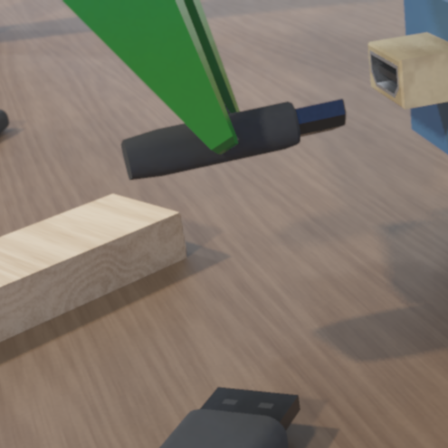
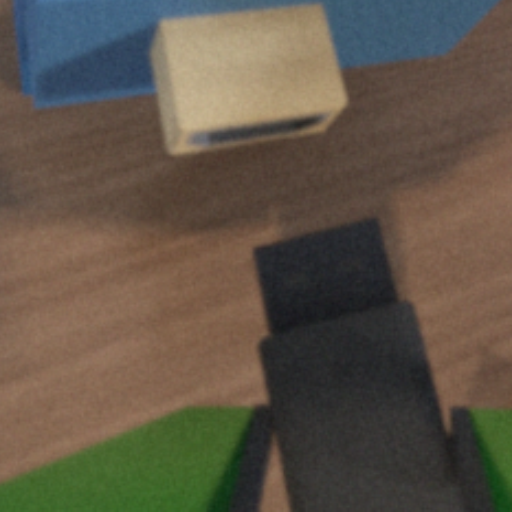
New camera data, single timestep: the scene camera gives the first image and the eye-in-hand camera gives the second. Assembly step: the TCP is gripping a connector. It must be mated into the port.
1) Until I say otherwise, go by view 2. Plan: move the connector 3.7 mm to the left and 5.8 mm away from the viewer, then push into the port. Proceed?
No. That move goes the wrong way. Roll the connector 19 degrees clockwise, as seen from its back end. Move the connector 3.7 mm to the left and 5.8 mm toward the viewer. Then slide it straight in.
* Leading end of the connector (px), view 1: (336, 115)
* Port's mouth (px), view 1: (384, 74)
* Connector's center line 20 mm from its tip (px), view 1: (230, 138)
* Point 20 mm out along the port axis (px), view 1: (280, 93)
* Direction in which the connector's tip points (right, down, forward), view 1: [0.96, -0.24, 0.16]
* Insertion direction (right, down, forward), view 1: [0.96, -0.20, 0.17]
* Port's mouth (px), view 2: (257, 130)
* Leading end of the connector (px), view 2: (315, 234)
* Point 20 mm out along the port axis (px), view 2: (299, 321)
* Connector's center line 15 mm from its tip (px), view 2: (348, 378)
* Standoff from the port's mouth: 11.2 mm
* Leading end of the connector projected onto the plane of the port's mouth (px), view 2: (292, 136)
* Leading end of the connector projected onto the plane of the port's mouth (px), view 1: (395, 104)
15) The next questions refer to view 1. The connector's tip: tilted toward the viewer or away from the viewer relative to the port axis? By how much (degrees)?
0 degrees
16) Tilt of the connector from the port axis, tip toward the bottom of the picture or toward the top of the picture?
Up
